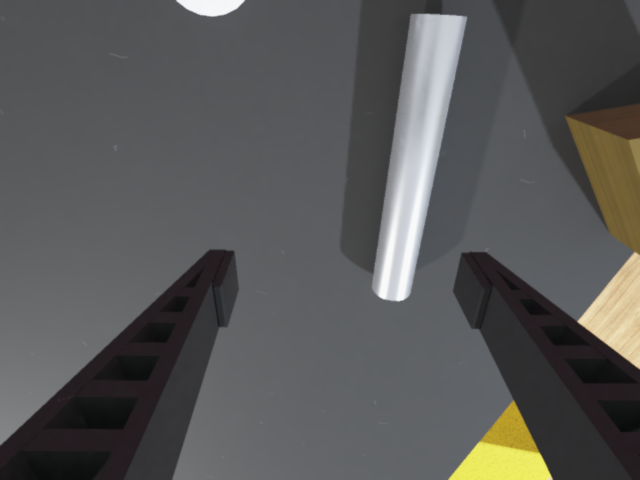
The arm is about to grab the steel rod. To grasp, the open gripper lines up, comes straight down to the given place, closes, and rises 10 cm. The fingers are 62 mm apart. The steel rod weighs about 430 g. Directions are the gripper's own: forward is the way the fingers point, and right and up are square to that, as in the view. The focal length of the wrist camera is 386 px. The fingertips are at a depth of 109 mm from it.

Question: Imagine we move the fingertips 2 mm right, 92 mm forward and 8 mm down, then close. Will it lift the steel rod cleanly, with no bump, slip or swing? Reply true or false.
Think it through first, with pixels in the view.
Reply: Open fingertips: (277, 179) and (401, 181)
Their height above the table: 12 mm
Way in: a finger hits the steel rod at (416, 175).
Answer: false

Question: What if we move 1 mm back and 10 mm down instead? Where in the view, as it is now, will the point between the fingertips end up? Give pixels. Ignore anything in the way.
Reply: (345, 299)

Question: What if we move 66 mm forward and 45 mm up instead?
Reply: (341, 71)

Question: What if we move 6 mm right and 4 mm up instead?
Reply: (368, 260)
